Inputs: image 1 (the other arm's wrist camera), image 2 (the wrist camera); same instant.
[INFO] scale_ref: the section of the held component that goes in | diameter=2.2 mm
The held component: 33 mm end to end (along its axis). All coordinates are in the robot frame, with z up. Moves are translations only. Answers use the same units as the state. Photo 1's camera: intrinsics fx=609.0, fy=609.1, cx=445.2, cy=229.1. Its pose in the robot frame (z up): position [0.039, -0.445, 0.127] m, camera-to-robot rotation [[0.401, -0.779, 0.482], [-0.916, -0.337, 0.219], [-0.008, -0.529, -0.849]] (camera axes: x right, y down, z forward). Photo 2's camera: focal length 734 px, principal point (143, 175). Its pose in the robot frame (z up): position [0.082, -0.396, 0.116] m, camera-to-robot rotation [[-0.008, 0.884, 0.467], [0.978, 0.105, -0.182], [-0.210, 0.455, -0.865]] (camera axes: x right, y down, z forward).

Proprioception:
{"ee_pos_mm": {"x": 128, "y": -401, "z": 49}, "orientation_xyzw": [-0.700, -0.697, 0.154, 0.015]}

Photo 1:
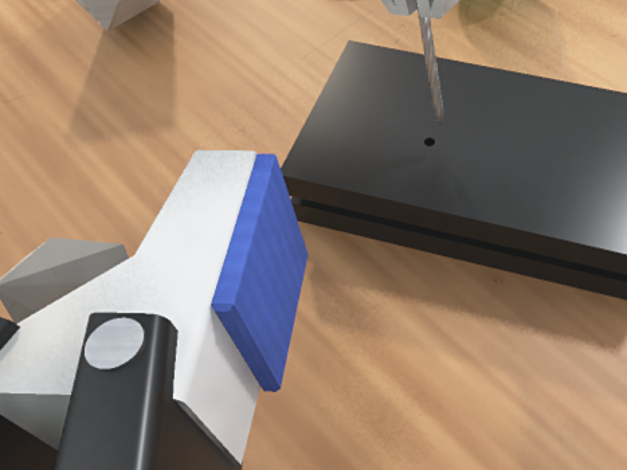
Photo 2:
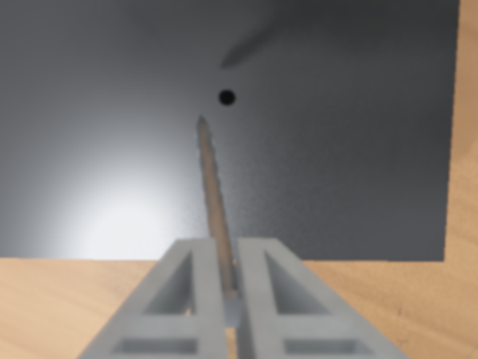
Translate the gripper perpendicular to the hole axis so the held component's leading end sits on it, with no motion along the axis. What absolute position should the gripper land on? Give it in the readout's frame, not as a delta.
{"x": 128, "y": -398, "z": 49}
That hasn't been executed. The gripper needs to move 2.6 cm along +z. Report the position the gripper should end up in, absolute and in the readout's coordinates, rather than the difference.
{"x": 128, "y": -401, "z": 75}
